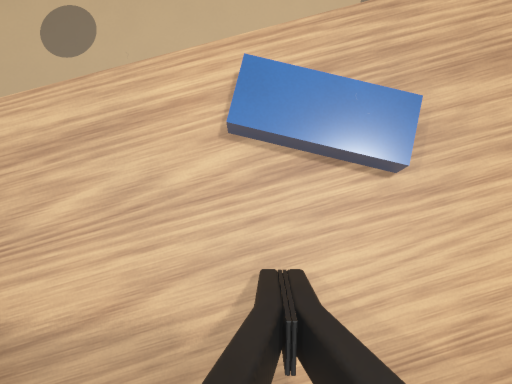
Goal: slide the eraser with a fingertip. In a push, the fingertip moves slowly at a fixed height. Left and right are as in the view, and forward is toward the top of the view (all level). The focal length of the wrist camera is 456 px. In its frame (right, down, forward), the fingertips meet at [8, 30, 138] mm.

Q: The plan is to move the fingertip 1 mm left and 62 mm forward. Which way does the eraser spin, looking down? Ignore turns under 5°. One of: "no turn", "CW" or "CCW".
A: CW
